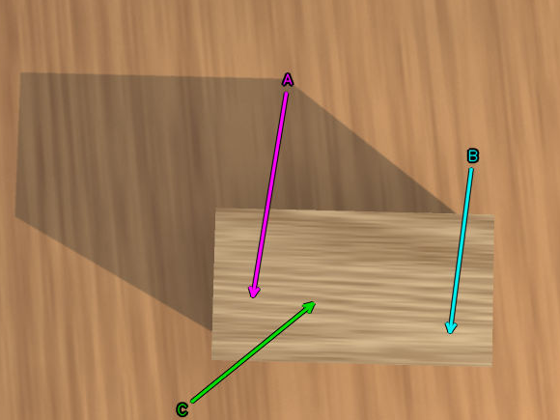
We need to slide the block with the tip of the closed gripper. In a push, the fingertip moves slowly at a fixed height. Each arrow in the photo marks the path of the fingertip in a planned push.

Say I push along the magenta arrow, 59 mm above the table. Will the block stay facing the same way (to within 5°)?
No.

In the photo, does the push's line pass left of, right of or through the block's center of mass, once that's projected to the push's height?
Left of it

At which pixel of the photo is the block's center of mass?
(348, 282)

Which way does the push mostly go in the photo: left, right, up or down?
down

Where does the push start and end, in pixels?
From (286, 93) to (252, 295)
